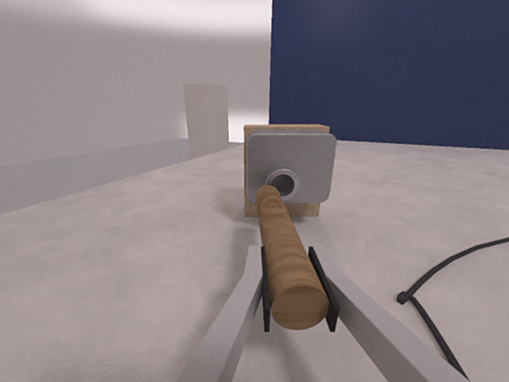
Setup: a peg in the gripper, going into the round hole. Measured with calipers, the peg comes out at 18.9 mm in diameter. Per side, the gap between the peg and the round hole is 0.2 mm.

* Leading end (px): (267, 196)
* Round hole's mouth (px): (282, 185)
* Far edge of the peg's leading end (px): (270, 207)
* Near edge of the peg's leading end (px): (263, 185)
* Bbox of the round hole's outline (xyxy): [270, 174, 294, 196]
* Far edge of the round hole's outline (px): (285, 196)
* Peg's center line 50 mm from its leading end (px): (276, 228)
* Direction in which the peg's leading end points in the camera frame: [-0.03, -0.32, 0.95]
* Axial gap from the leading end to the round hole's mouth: 10 mm
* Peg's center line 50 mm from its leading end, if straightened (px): (274, 231)
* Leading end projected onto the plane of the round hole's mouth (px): (266, 191)
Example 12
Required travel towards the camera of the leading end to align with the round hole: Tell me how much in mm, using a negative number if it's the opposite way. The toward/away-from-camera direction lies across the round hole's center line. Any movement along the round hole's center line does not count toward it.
1
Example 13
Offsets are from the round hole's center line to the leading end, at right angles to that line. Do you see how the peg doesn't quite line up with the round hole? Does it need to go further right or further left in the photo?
It needs to go further right.
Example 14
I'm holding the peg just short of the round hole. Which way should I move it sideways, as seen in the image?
Right.
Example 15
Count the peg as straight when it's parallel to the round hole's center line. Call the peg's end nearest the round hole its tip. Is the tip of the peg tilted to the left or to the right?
The tip is tilted to the left.
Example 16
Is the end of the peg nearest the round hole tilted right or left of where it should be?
left
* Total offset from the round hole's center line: 14 mm
